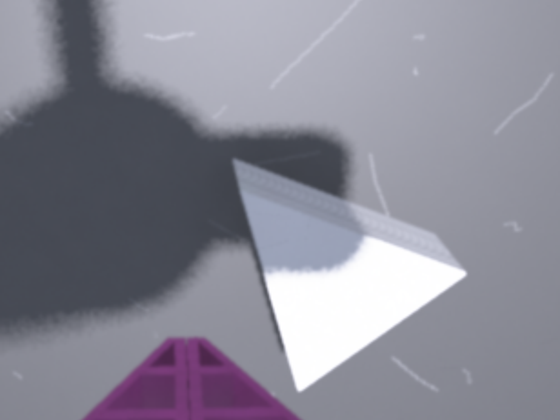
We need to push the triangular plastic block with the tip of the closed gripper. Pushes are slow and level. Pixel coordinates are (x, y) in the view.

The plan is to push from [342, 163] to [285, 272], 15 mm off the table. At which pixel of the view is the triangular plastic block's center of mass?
[326, 268]

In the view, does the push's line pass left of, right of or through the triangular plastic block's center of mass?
Left of it

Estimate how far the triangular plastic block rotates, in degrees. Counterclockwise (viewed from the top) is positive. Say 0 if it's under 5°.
35
